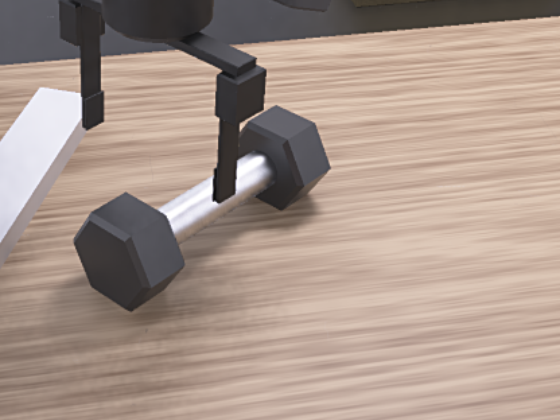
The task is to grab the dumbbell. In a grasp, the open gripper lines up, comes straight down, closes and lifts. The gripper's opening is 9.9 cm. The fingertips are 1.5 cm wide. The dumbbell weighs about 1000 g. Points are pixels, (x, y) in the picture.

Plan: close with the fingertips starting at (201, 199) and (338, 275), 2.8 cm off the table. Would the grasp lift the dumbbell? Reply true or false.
false
